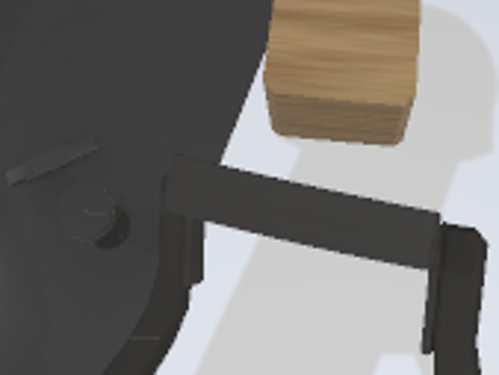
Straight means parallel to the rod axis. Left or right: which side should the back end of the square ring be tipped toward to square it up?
Right
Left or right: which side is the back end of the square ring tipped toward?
Left
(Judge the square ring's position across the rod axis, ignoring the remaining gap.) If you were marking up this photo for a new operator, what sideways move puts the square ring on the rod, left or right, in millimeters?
Right, 3 mm
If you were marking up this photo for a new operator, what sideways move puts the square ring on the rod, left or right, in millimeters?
Right, 3 mm
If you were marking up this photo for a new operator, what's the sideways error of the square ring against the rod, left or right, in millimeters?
Left, 3 mm
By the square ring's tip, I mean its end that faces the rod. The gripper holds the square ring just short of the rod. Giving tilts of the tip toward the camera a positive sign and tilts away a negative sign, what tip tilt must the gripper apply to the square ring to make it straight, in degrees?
-12.2°
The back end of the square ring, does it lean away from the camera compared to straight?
Yes
